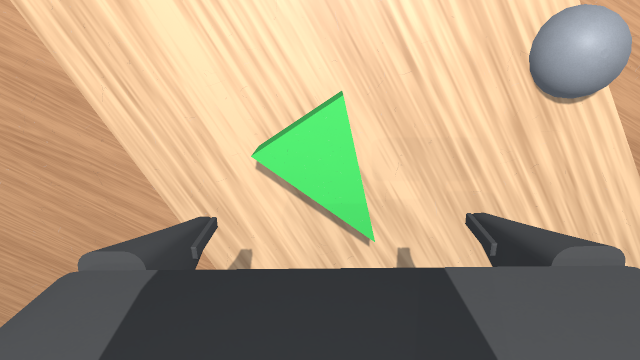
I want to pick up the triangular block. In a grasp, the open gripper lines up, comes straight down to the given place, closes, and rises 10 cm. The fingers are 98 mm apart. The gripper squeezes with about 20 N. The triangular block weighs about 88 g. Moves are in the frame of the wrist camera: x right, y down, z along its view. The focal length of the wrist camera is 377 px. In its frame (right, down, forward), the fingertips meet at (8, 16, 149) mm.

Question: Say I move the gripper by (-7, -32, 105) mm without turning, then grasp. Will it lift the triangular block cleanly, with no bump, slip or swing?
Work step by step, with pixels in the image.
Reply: Open fingertips: (249, 157) and (395, 155)
Their height above the table: 17 mm
Way in: clear.
The fingers overlap it by 11 mm from their tips.
Width at the pads: 59 mm
Once gripped, the pads press on it about 20° from head-on.
Weight: about 88 g
Center of mass: (324, 161), 12 mm horizontally from the middle of where it's gripped
The pads can hold that.
Answer: Yes
